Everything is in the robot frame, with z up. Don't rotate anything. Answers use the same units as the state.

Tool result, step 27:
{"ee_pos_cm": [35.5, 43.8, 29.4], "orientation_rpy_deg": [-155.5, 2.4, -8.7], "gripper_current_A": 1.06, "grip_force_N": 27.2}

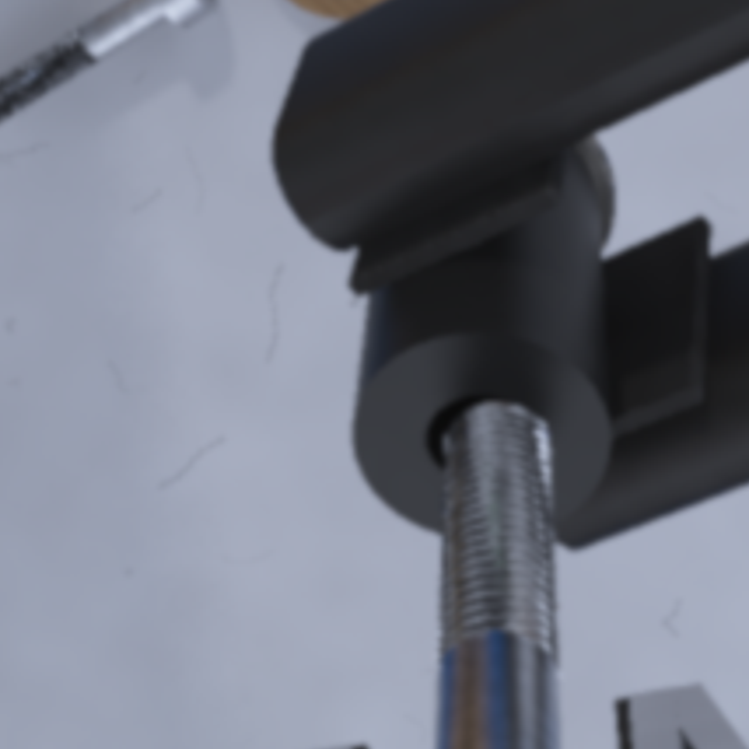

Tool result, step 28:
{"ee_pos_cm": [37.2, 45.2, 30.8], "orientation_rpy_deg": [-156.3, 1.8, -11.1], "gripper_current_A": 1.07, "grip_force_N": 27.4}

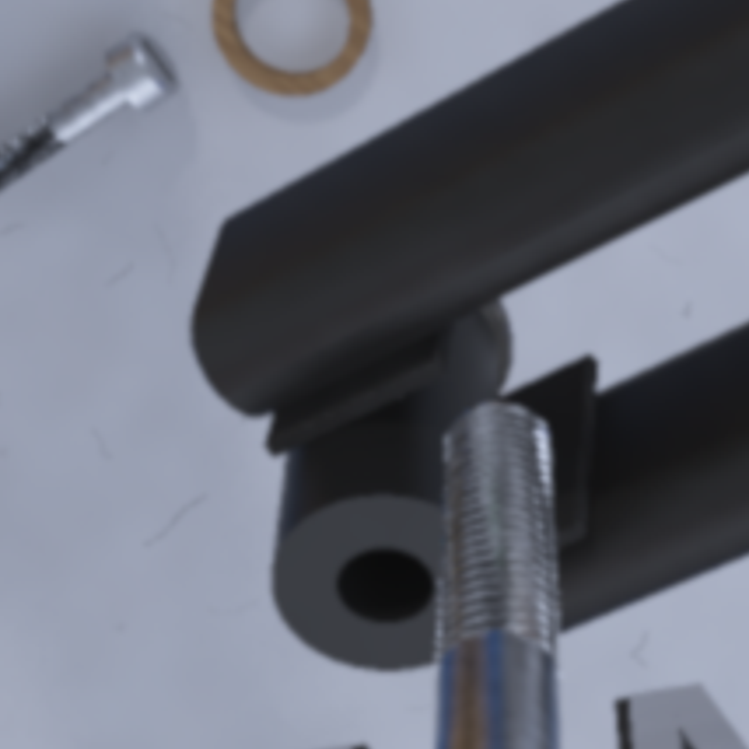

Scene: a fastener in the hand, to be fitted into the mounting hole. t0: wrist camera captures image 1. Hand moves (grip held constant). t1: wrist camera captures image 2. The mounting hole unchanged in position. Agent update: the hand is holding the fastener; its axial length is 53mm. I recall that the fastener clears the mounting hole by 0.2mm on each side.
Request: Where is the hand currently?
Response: [37.2, 45.2, 30.8]
